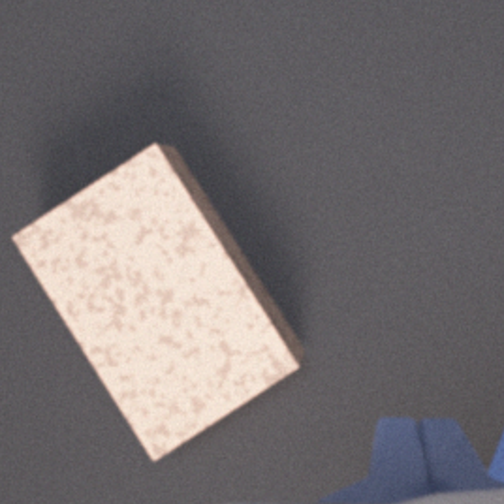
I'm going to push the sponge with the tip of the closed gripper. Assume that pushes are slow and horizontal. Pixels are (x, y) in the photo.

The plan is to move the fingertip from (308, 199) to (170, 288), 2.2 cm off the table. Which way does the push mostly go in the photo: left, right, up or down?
left

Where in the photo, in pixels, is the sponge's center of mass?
(164, 296)

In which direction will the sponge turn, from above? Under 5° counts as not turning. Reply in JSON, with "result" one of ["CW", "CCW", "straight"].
{"result": "straight"}
